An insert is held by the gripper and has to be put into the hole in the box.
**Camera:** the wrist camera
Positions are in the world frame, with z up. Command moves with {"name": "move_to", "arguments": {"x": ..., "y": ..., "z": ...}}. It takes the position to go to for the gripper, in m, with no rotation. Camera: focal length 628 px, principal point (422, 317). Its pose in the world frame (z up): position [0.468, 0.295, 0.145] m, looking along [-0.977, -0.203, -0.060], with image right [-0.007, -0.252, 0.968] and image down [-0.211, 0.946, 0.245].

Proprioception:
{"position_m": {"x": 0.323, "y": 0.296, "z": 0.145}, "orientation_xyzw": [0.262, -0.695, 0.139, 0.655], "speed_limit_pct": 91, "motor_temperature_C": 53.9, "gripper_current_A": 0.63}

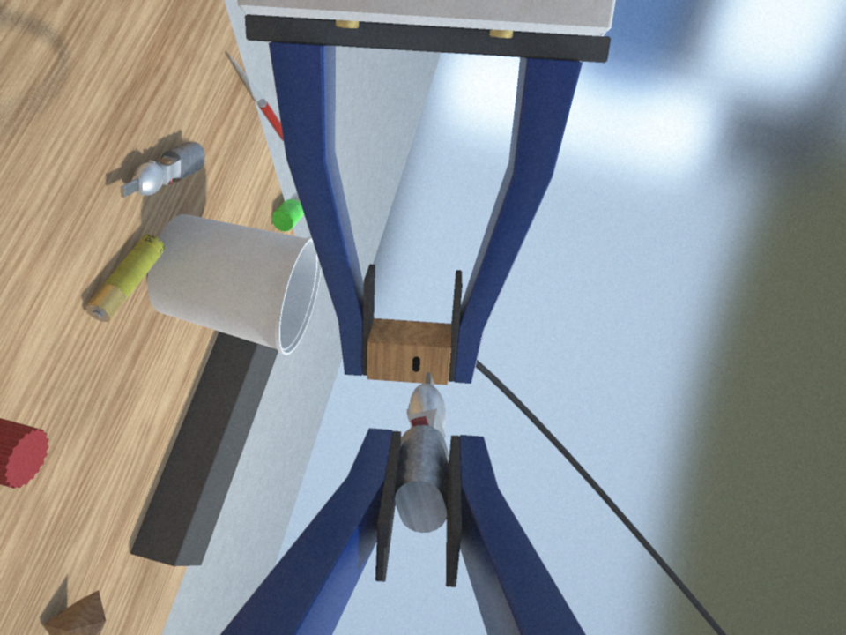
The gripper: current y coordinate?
0.296 m
